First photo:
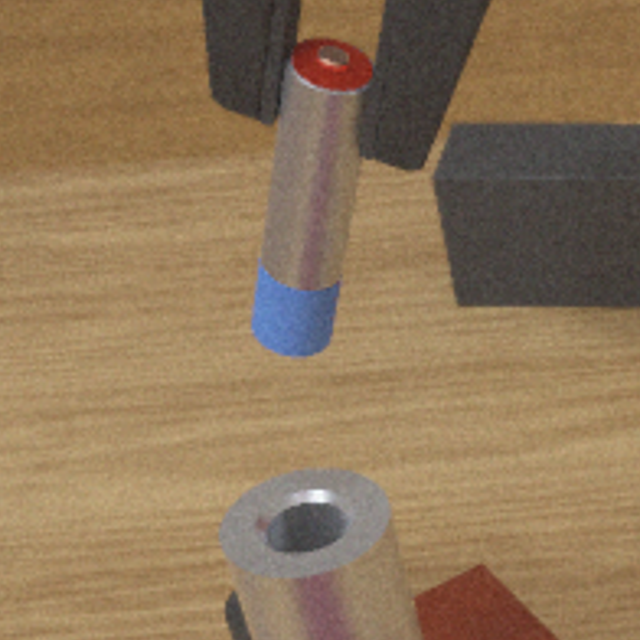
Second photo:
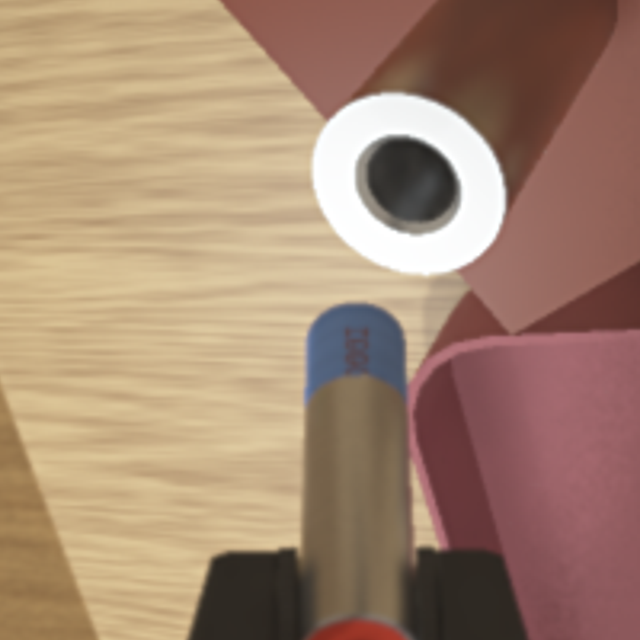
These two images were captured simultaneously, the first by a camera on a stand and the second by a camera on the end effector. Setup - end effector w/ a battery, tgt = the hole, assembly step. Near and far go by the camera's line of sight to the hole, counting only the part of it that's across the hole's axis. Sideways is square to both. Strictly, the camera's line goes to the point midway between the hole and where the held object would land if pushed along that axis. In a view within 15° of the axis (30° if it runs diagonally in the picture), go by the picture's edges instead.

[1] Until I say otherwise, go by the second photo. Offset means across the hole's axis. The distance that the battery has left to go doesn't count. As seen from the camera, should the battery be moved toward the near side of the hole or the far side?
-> far
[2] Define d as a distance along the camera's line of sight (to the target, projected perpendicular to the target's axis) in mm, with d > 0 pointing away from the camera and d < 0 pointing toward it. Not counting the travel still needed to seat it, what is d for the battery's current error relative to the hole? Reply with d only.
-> -2.8
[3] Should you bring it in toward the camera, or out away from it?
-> Out away from it
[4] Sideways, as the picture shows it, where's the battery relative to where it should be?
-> Too far right
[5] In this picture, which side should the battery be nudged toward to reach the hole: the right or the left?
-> It should be nudged toward the left.
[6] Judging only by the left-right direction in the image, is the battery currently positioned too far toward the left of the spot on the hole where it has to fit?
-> No
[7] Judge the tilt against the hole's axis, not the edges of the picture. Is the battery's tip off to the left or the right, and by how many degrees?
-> The left, 19.9°
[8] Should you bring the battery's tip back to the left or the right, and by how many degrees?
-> The right, 19.9°
